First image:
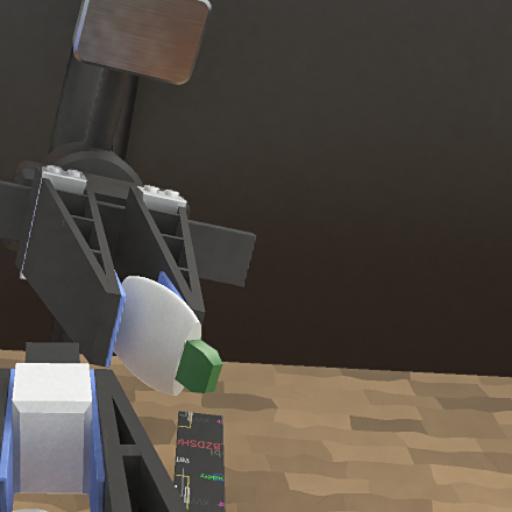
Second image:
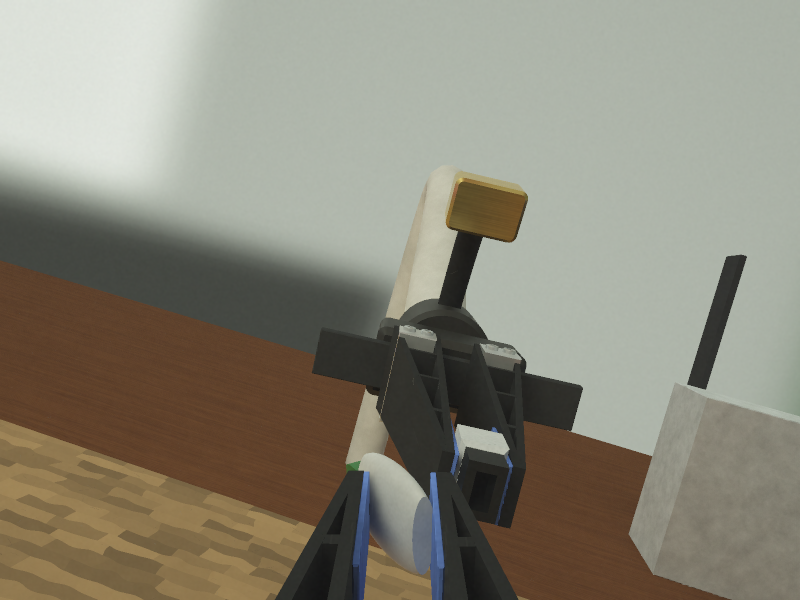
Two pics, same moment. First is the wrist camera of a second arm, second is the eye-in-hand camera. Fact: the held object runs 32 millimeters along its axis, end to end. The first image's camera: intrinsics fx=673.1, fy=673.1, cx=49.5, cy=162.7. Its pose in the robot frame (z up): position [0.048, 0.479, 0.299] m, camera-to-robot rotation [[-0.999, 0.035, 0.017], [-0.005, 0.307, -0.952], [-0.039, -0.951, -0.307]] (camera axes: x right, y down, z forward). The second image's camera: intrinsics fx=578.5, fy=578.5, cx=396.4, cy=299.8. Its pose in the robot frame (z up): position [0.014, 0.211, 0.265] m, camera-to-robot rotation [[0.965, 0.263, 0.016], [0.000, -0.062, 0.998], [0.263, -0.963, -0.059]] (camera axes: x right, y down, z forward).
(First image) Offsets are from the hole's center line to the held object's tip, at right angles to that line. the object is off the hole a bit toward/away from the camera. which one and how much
away, 9 mm
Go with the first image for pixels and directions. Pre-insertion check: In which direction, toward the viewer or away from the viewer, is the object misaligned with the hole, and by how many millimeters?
Away from the viewer, 9 mm
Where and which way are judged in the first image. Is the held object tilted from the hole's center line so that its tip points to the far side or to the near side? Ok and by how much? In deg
13° to the far side
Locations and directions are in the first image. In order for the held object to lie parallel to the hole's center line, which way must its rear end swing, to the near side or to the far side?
far side
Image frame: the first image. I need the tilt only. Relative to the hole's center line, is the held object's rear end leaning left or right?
left
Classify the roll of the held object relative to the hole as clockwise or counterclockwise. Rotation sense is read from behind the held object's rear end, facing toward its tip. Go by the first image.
counterclockwise
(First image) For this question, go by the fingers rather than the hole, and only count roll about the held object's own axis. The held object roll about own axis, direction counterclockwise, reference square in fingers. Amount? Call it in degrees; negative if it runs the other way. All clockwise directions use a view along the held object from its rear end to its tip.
2
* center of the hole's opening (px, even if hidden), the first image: (52, 376)
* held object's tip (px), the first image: (213, 378)
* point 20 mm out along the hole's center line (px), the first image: (52, 330)
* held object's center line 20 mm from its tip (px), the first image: (152, 333)
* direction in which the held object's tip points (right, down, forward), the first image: [0.54, 0.28, -0.79]
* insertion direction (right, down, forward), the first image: [-0.01, 0.25, -0.97]
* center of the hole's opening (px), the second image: (482, 492)
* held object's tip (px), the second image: (351, 474)
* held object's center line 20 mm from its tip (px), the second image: (392, 509)
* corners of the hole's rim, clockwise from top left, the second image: (476, 471), (497, 475), (487, 513), (467, 508)
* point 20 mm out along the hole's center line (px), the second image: (493, 531)
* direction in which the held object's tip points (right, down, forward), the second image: [-0.54, -0.15, 0.83]
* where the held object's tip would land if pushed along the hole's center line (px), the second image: (352, 470)
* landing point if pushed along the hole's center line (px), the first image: (217, 386)
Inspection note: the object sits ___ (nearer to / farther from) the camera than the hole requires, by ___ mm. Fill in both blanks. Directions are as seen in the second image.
Nearer to, 7 mm
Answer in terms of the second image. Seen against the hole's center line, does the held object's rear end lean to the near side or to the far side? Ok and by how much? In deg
5° to the far side
